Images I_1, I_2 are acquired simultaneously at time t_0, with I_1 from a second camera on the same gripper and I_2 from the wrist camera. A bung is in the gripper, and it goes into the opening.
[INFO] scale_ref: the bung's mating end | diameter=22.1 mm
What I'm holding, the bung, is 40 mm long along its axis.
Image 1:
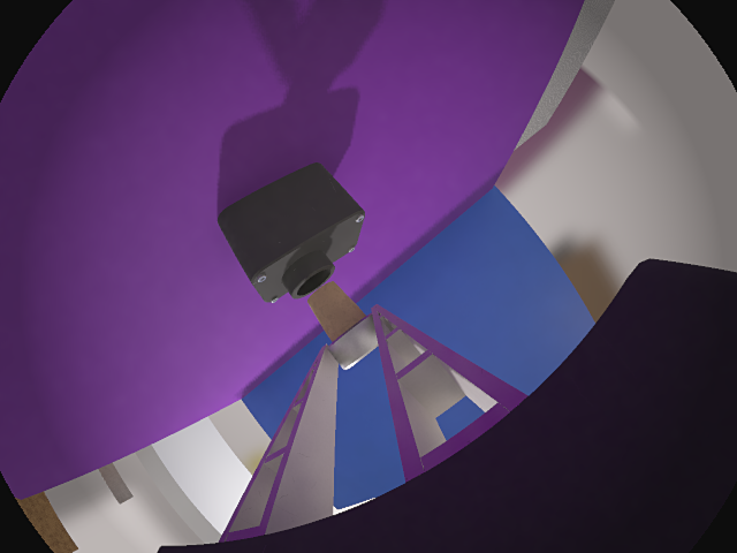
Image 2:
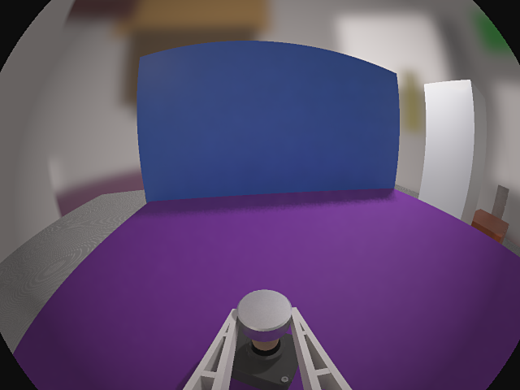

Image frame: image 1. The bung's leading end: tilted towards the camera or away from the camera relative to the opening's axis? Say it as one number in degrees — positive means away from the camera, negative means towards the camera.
0
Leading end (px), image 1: [321, 292]
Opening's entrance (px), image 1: [314, 282]
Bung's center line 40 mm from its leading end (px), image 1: [367, 352]
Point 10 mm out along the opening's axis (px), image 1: [324, 297]
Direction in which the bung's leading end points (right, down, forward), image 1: [-0.62, -0.77, 0.14]
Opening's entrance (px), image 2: [265, 343]
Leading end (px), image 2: [265, 339]
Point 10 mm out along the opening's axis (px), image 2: [265, 337]
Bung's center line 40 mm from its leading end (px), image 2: [264, 307]
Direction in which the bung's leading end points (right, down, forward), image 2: [0.03, 0.95, 0.32]
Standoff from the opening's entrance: 6 mm
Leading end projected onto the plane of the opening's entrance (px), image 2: [265, 343]
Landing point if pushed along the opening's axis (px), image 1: [314, 282]
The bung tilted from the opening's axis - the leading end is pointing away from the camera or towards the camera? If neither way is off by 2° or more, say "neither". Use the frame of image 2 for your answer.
neither
